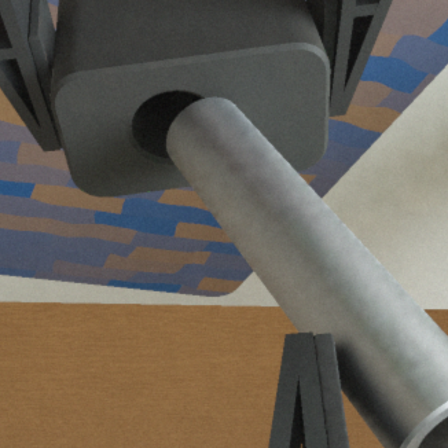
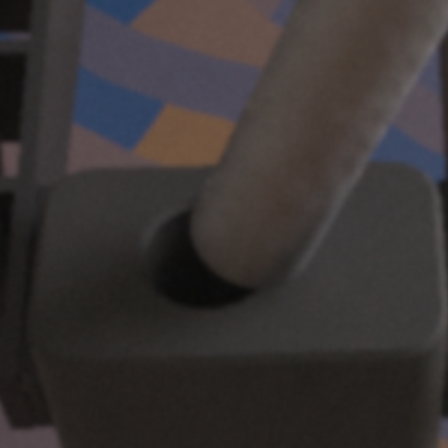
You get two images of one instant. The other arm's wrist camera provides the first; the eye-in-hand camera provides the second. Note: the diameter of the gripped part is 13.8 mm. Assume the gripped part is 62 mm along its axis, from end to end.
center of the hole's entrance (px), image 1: (174, 128)
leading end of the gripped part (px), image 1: (204, 133)
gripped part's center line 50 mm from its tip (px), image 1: (386, 354)
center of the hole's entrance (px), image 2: (208, 252)
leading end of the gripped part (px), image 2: (251, 235)
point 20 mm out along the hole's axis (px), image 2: (194, 138)
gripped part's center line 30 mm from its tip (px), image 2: (344, 63)
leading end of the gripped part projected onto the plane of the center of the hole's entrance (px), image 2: (252, 249)
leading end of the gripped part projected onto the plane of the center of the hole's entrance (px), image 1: (202, 124)
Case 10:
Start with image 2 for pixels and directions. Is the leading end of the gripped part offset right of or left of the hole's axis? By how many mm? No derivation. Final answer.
right, 4.8 mm
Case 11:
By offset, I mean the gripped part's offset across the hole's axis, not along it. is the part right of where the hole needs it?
yes
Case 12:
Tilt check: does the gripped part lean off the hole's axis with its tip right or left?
left
